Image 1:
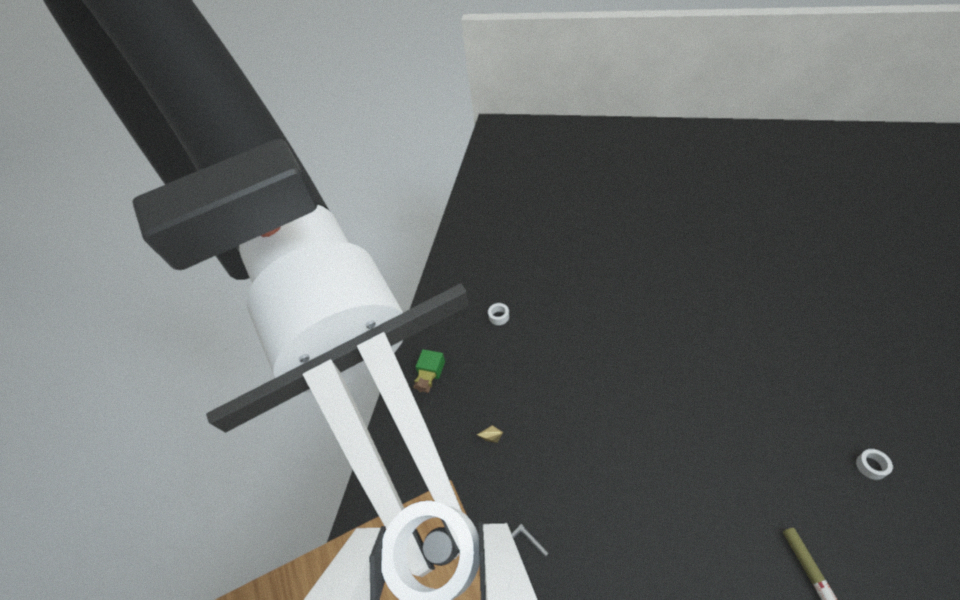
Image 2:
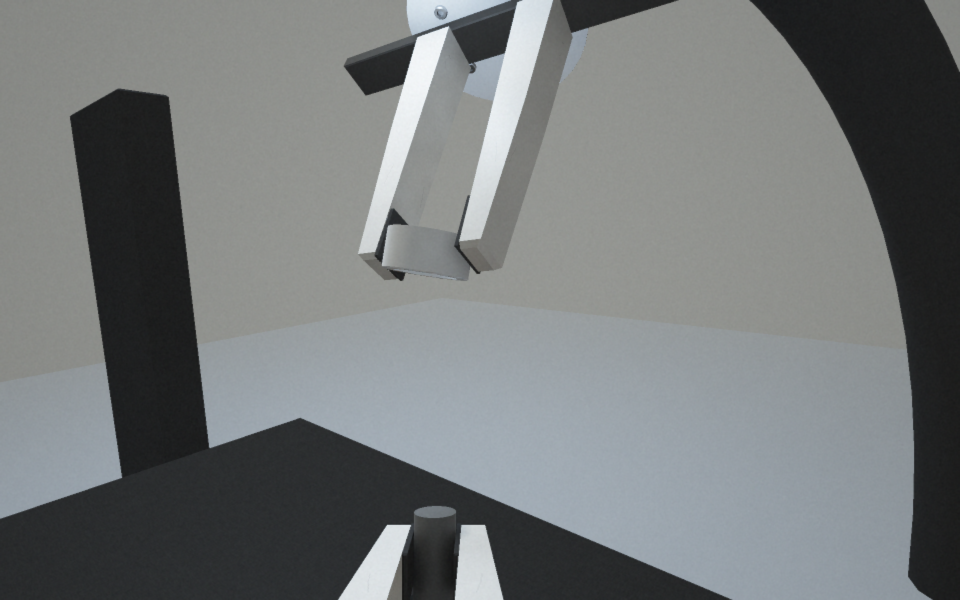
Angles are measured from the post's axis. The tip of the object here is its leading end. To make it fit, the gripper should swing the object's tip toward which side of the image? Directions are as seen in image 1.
Left
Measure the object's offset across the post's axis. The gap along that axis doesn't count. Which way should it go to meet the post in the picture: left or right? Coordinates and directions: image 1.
Left
